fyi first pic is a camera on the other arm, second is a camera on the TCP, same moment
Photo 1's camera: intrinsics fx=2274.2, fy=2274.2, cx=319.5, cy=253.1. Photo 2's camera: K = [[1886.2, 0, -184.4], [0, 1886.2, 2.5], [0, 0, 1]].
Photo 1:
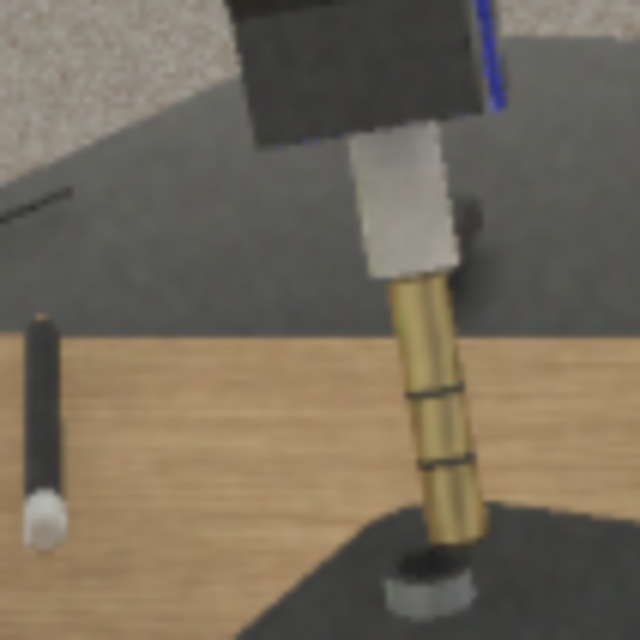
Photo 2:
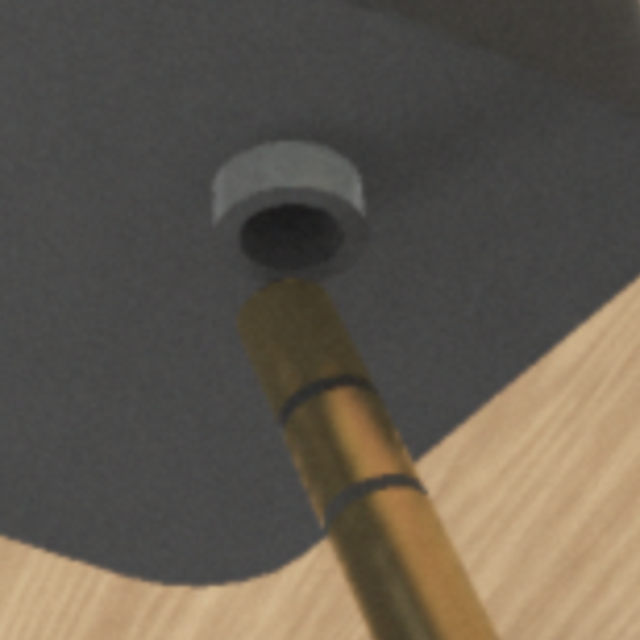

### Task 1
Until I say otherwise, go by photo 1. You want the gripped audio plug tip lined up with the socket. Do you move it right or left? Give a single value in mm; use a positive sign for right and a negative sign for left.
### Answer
-3.9
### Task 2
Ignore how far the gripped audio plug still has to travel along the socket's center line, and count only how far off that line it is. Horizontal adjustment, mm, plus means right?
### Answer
-3.9 mm
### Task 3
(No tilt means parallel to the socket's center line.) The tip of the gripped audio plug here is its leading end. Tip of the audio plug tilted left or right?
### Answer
Right
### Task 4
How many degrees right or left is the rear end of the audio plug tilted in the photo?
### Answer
4° left.
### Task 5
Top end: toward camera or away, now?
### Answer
away
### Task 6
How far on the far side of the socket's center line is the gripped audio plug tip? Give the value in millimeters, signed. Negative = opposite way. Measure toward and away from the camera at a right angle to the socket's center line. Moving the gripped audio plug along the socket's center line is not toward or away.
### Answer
-0.8
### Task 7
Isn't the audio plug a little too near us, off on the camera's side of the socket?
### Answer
Yes
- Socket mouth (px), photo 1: (426, 564)
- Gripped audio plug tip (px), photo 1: (460, 545)
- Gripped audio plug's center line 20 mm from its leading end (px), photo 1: (430, 362)
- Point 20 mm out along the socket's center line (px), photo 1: (408, 393)
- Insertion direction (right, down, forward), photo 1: [0.11, 0.95, 0.31]
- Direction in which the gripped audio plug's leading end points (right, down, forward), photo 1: [0.17, 0.99, 0.05]
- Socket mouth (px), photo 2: (290, 237)
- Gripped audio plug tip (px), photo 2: (279, 303)
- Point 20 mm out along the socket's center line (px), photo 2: (316, 508)
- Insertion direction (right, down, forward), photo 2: [0.11, -0.68, 0.73]
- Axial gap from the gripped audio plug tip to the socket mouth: 2.3 mm
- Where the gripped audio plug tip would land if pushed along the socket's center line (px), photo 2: (276, 276)
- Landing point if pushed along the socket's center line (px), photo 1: (462, 564)
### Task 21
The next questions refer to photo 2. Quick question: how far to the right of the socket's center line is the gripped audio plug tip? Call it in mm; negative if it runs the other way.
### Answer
-1.1
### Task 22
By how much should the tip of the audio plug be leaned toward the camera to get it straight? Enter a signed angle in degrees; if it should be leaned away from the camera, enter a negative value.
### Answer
2°
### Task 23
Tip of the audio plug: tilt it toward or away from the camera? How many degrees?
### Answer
Toward, 2°
